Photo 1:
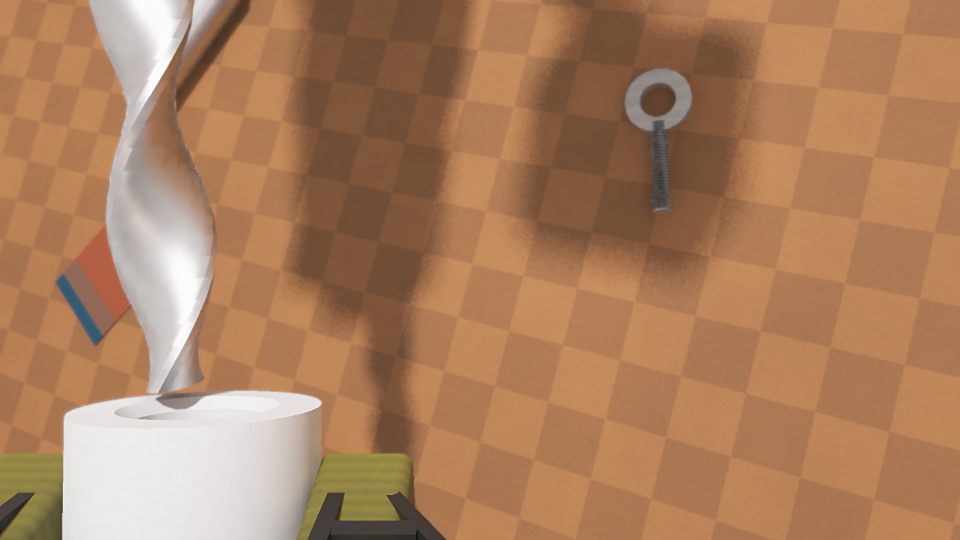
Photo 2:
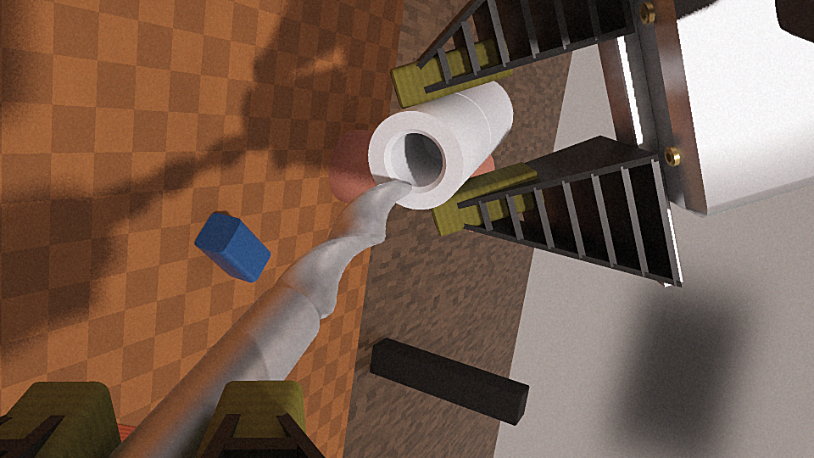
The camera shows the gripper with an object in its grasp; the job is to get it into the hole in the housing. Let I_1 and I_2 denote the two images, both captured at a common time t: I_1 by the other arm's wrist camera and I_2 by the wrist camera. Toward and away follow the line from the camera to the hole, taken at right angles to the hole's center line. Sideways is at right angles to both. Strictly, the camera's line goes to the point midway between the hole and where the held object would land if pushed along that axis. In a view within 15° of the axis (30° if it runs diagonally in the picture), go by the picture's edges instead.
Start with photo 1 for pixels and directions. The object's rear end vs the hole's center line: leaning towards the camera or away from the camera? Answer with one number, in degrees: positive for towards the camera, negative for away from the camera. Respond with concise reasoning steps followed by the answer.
If it were straight, the object would be seen about 83° from end-on
It's seen about 83° from end-on
Its rear end leans 83 - 83 = 0°
Answer: 0
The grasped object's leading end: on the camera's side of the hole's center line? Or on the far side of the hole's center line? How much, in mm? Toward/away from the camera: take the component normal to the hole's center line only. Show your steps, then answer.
Photo 1: leading end at (176, 384), hole at (200, 406)
Photo 2: leading end at (391, 191), hole at (414, 161)
Let g be the gap along the axis, d the offset away from photo 1's camera, and s the offset to the right in photo 1
s ≈ -2.4 mm
In photo 1 it looks 2.7 mm out along the axis: 0.99 g + 0.14 d = 2.7
In photo 2 it looks 8.8 mm out along the axis: 0.44 g + 0.9 d - 0.01 s = 8.8
Solving: g = 1.4 mm, d = 9.0 mm
Answer: 9.0 mm to the far side
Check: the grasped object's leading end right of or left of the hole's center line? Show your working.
Leading end at (176, 384), hole at (200, 406)
Gap along the axis ≈ 1.4 mm
Pushed straight in, it lands at (176, 396)
Its miss has a component of 24.0 px left
Scale that way ≈ 9.99 px/mm
Offset = 24.0 / 9.99 = 2.4 mm
Answer: left
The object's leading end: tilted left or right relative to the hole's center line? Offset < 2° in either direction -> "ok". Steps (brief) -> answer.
Leading end at (176, 384)
30 mm back along its center line: (153, 119)
If it were straight, that would be at (180, 121)
The difference has a component of 26.9 px left
At about 9.63 px/mm, that's 26.9 / 9.63 = 2.8 mm
Its rear end leans asin(2.8 / 30) = 5° that way, so its leading end points right
Answer: right
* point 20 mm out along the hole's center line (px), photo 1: (202, 212)
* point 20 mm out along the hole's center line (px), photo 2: (381, 187)
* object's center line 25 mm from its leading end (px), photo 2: (354, 235)
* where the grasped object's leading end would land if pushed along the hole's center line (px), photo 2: (393, 189)
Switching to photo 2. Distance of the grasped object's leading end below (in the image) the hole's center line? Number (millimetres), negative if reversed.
+7.7
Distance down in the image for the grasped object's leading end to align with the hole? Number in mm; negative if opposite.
-7.7
